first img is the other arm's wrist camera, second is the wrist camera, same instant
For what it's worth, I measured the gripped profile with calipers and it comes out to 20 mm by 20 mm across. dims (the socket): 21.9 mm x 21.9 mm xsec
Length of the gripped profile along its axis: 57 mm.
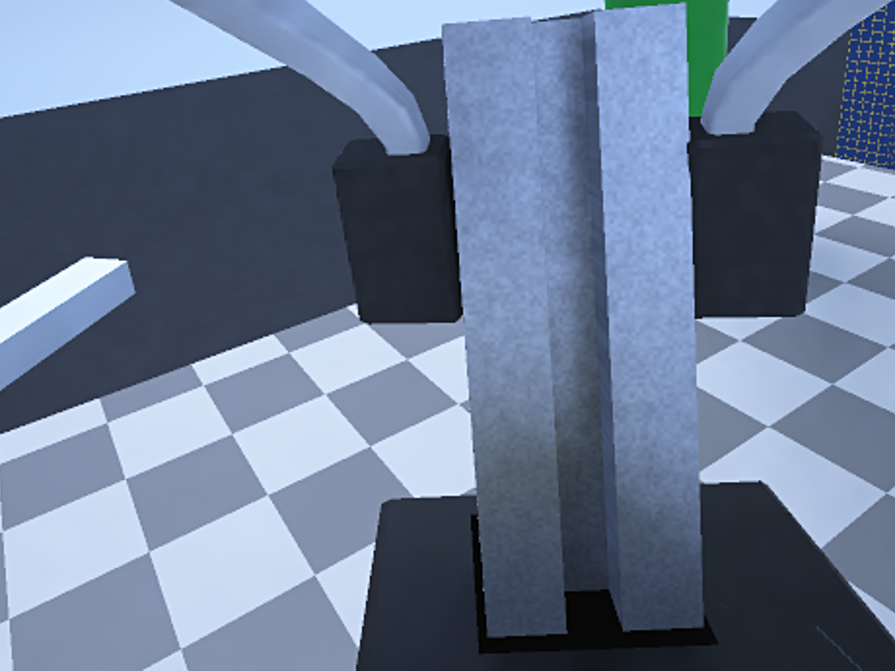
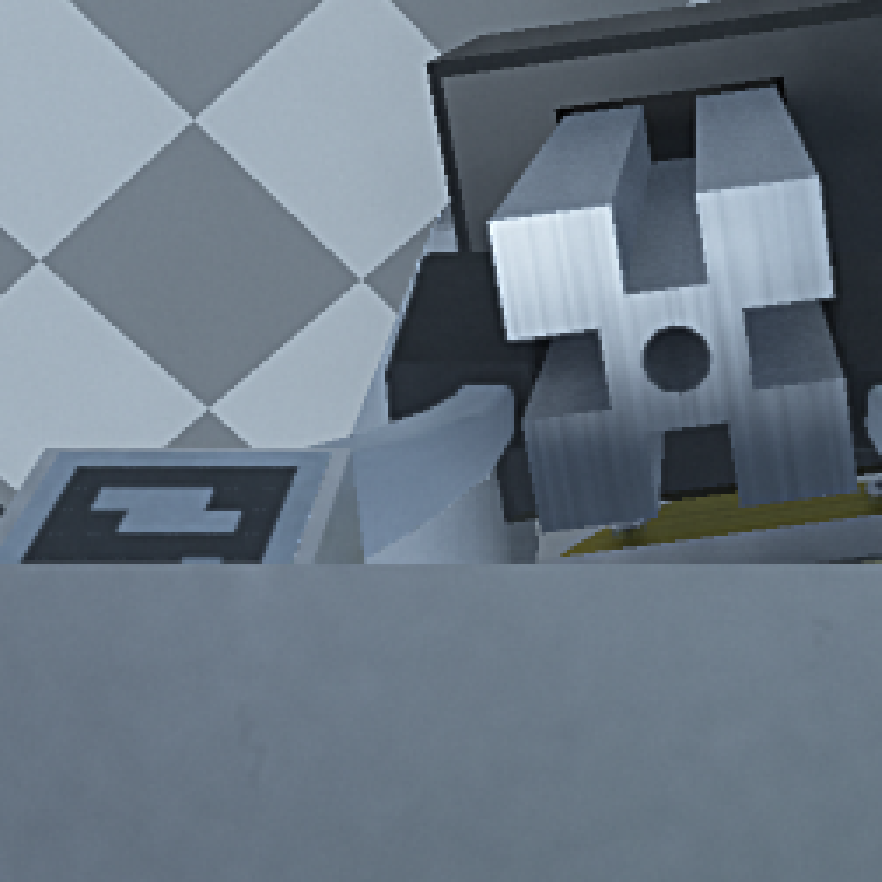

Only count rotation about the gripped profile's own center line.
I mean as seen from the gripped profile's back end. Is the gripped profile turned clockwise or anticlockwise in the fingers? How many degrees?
8.0° anticlockwise
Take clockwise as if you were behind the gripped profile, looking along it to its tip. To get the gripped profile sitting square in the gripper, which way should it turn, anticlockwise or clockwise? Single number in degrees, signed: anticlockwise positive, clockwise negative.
-8.0
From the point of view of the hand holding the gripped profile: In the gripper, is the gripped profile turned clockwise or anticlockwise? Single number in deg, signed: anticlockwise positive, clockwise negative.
8.0
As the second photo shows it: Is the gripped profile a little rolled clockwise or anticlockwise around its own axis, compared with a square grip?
anticlockwise
